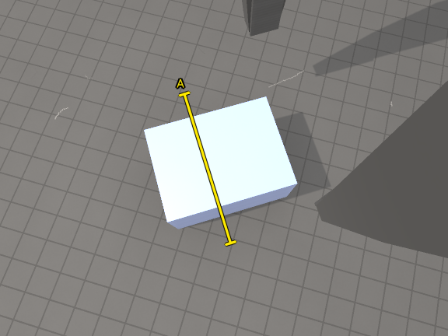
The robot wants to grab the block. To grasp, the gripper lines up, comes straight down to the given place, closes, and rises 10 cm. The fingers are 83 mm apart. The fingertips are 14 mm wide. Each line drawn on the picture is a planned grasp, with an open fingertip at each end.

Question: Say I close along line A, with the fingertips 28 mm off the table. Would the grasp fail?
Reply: No
